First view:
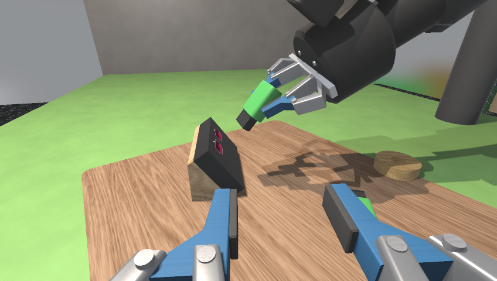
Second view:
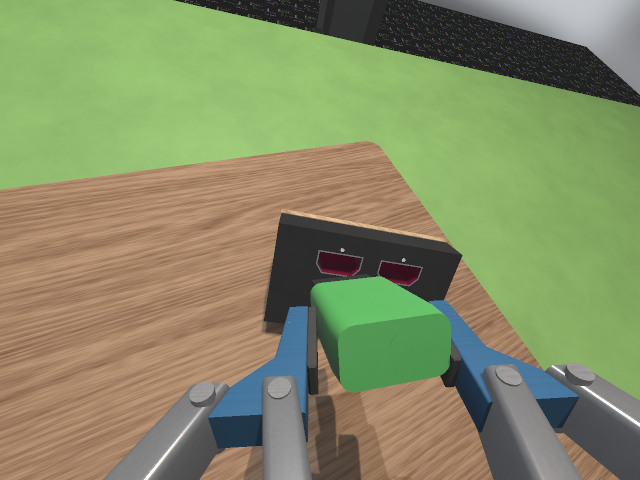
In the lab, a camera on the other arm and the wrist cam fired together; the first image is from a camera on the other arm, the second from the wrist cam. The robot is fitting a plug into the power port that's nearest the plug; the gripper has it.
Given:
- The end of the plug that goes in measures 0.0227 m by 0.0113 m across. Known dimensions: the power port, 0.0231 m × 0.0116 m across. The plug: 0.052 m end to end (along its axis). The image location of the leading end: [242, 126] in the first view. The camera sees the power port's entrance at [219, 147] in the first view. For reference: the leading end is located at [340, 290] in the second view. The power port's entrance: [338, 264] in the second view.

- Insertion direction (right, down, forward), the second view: [-0.08, -0.38, 0.92]
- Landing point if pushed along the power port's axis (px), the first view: [215, 145]
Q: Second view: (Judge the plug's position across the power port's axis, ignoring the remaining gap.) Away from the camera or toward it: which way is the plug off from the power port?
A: toward
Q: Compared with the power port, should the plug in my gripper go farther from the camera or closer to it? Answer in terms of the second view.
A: It should go farther from the camera.
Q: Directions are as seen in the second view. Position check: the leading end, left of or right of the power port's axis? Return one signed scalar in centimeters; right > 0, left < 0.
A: -0.2
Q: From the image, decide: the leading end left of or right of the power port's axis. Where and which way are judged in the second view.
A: Left
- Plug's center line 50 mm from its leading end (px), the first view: [271, 88]
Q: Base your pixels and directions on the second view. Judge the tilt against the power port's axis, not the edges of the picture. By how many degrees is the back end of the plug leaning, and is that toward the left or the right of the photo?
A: 11°, toward the right.
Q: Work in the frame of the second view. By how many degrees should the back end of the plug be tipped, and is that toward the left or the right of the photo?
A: 11°, toward the left.
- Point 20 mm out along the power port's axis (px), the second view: [343, 283]
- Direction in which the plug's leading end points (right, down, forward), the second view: [-0.20, -0.12, 0.97]
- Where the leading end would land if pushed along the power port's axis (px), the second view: [331, 253]
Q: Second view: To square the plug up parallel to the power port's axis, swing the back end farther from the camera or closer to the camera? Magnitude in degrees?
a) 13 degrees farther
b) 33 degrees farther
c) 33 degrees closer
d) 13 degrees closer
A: a
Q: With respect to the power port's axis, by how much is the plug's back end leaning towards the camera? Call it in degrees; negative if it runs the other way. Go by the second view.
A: 13
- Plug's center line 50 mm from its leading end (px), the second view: [393, 348]
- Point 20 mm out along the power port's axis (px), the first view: [233, 137]
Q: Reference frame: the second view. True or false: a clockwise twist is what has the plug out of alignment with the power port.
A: False
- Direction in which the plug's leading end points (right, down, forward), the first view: [-0.60, 0.78, 0.20]
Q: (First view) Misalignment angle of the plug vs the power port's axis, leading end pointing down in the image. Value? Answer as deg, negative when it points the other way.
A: 17
